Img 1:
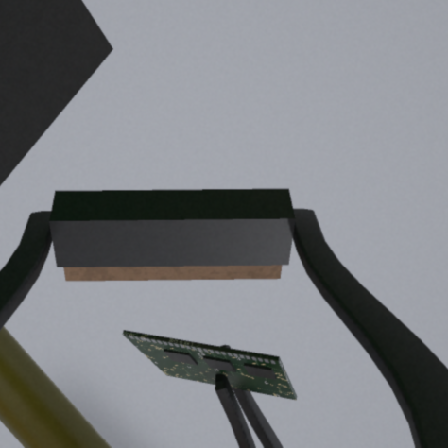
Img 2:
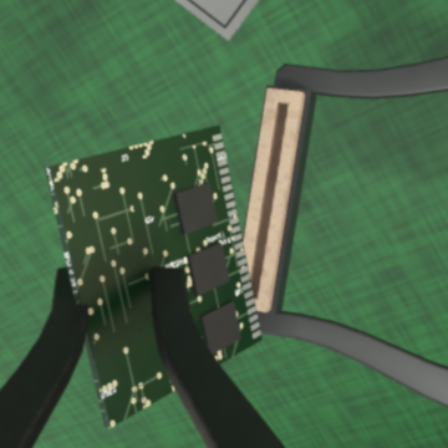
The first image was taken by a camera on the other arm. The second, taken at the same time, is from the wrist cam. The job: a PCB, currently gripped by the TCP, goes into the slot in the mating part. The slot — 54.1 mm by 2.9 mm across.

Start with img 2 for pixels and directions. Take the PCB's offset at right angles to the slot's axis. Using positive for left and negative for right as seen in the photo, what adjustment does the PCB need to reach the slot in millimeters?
-1.5 mm
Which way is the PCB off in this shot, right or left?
It's off to the left.
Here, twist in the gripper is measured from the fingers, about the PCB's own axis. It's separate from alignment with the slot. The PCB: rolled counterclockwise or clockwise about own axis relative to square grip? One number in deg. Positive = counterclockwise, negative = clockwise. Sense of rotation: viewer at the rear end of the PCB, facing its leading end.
17
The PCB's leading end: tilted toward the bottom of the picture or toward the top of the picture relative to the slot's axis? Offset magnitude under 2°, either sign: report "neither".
Up
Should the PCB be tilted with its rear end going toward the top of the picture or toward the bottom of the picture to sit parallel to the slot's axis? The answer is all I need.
Up
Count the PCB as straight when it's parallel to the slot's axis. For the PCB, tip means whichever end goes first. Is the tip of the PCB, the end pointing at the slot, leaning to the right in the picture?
Yes
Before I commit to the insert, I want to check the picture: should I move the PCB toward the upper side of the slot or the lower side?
Move it toward the upper side in the picture.
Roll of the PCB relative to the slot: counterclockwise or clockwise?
Counterclockwise
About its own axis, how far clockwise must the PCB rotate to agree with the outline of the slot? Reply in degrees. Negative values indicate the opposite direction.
17
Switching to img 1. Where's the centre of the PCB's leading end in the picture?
[197, 344]
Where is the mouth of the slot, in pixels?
[173, 268]
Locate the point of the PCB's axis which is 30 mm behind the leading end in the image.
[216, 368]
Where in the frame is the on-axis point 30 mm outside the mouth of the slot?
[173, 335]
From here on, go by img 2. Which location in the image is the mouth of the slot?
[267, 201]
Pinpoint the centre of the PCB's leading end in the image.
[239, 234]
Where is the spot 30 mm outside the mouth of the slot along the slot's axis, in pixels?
[249, 202]
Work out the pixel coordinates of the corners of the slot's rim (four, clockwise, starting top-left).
[277, 101], [288, 103], [257, 298], [246, 296]
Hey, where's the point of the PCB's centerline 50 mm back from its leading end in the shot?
[103, 290]
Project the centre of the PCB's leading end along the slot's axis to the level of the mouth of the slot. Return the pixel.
[261, 229]
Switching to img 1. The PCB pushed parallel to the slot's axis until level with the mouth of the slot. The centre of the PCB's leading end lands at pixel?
[199, 266]
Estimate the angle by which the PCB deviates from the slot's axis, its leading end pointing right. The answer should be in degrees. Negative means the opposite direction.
-14
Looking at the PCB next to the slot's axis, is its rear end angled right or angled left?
Right
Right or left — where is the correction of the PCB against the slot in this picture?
Left
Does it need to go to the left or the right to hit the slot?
left
